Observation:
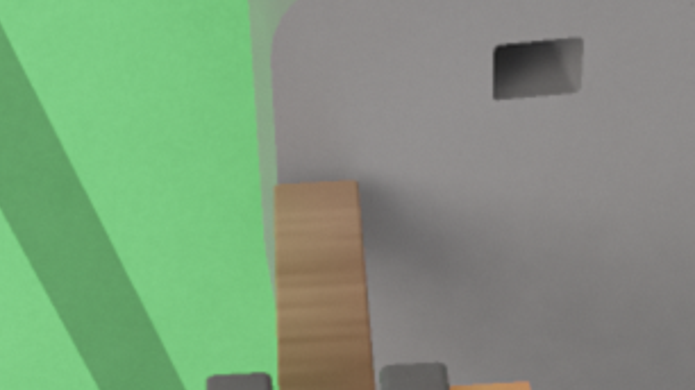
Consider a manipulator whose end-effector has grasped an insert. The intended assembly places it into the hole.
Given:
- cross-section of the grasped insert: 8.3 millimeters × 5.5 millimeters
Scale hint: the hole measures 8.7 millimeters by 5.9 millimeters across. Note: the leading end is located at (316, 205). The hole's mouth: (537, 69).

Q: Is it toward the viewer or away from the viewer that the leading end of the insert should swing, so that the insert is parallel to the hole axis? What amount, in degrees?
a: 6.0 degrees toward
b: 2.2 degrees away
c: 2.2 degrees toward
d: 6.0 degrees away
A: b
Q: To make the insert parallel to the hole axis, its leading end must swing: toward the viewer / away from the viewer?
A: away
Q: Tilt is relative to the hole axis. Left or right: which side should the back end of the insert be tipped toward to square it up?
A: Right
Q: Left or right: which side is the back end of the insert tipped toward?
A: Left
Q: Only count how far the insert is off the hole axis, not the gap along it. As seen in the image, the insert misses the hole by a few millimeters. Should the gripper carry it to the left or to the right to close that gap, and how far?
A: To the right, 24.3 mm
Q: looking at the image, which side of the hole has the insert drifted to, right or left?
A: left
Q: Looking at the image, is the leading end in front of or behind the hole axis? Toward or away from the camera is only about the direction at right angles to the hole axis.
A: behind
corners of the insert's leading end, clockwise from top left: (272, 184), (358, 179), (360, 226), (276, 231)
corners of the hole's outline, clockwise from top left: (493, 44), (584, 36), (580, 92), (492, 101)
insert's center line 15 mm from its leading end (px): (321, 298)
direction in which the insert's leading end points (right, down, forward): [-0.02, -0.69, 0.73]
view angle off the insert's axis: 34.1 degrees
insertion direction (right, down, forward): [-0.10, -0.63, 0.77]
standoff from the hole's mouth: 2.2 mm
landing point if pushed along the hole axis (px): (314, 194)
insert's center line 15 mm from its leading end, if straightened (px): (335, 288)
